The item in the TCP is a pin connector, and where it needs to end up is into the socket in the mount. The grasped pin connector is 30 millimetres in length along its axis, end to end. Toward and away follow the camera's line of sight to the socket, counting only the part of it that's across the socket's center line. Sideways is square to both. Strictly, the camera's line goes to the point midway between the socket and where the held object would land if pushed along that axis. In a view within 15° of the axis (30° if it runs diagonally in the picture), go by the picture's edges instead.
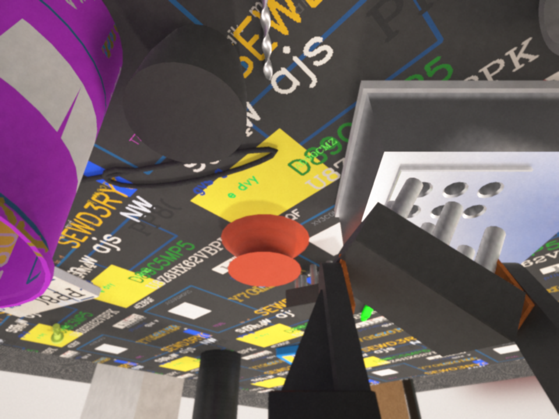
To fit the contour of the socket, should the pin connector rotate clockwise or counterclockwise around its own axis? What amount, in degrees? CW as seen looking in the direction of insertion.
11 degrees counterclockwise
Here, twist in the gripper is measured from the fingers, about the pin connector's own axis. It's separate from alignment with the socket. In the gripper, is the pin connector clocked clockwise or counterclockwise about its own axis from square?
clockwise
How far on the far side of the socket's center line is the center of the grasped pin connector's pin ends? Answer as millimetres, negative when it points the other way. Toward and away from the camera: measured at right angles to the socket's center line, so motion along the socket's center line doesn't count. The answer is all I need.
-20
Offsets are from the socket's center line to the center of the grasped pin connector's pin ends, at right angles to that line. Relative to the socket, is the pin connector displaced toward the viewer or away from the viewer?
Toward the viewer
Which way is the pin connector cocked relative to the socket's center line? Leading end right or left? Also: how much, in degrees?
28 degrees right
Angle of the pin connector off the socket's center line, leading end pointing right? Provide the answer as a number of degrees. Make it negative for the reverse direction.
28
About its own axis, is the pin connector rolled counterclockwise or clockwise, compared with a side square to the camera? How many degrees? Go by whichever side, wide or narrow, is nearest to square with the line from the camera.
18 degrees clockwise
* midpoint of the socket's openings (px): [448, 201]
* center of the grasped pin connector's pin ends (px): [440, 218]
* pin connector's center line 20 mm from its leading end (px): [417, 272]
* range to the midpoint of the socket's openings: 13.2 cm
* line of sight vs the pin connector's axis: 48 degrees
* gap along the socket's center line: 19 mm
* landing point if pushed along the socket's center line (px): [423, 171]
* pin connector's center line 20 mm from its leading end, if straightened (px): [465, 282]
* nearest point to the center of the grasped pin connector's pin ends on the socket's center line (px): [466, 245]
